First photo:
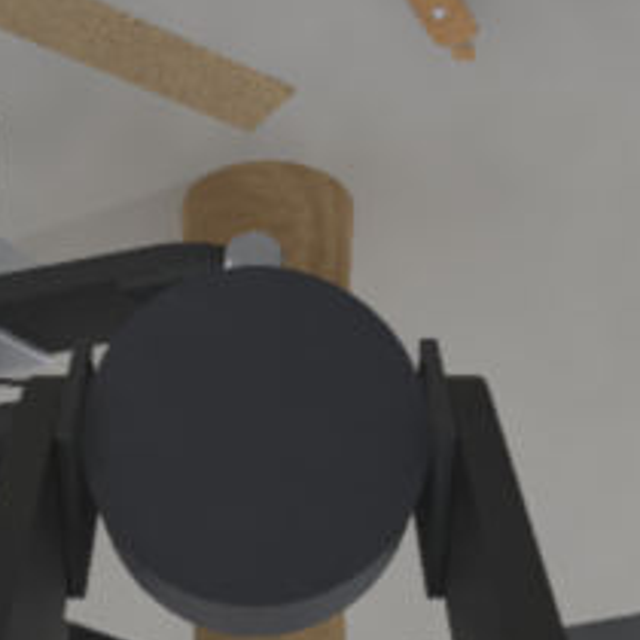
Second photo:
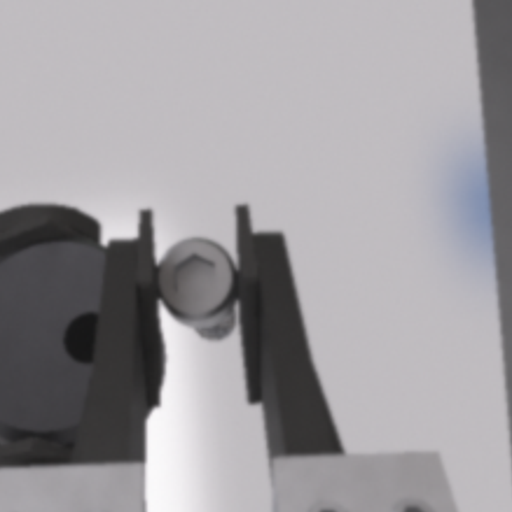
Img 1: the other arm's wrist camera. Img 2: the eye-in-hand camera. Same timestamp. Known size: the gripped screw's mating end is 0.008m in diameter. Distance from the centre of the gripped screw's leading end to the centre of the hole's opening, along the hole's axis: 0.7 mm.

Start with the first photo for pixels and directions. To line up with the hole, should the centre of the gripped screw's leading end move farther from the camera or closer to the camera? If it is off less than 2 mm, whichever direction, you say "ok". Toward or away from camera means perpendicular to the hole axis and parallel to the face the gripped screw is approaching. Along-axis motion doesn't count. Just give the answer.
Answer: Closer
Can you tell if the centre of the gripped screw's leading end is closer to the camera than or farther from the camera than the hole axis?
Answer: Farther
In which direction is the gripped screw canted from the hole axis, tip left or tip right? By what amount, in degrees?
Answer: Unclear from this view: probably between 19.0° left and 13.0° right. I'd look again from closer, or from another side.
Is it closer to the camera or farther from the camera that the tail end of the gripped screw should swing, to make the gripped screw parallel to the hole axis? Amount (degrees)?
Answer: Hard to tell from this view: probably between 2.0° closer and 29.0° farther. I'd look again from closer, or from another side.
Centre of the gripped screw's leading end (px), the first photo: x=255, y=256
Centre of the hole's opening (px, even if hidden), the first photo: x=242, y=416
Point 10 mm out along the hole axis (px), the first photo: x=242, y=443
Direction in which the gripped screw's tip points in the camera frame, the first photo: [0.13, -0.61, -0.78]
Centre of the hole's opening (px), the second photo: x=89, y=337
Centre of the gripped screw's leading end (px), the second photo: x=214, y=318
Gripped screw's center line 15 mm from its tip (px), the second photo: x=204, y=297
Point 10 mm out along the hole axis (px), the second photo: x=79, y=316
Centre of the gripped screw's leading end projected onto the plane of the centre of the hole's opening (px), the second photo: x=214, y=319
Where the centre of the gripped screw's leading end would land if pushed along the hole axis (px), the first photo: x=255, y=253
